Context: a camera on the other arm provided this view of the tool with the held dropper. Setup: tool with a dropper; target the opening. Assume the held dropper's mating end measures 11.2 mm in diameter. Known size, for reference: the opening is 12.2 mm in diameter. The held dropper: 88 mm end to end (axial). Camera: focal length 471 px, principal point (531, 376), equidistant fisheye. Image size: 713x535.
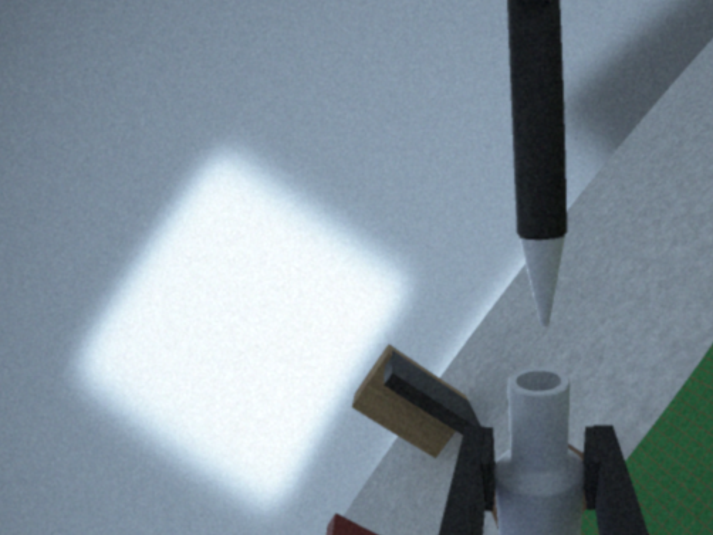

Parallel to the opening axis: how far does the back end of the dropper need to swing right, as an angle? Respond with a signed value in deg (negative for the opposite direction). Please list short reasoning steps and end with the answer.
Tip at (544, 325)
50 mm back along its center line: (538, 125)
If it were straight, that would be at (543, 125)
The difference has a component of 4.7 px left
At about 4.32 px/mm, that's 4.7 / 4.32 = 1.1 mm
Its back end leans asin(1.1 / 50) = 1° that way, so its tip points right
Answer: 1
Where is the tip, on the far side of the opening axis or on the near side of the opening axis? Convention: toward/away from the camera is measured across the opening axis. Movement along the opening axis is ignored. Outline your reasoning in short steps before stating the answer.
Tip at (544, 325), opening at (538, 380)
Gap along the axis ≈ 15.2 mm
Pushed straight in, it lands at (544, 378)
Its miss has a component of 2.2 px to the far side
Scale that way ≈ 1.63 px/mm
Offset = 2.2 / 1.63 = 1.3 mm
Answer: far side
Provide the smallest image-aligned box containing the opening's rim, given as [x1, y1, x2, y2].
[516, 371, 561, 390]
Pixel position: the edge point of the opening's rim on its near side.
(538, 390)
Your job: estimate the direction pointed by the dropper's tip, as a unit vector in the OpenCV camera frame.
[0.04, 0.89, 0.45]
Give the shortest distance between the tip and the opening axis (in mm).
2.1
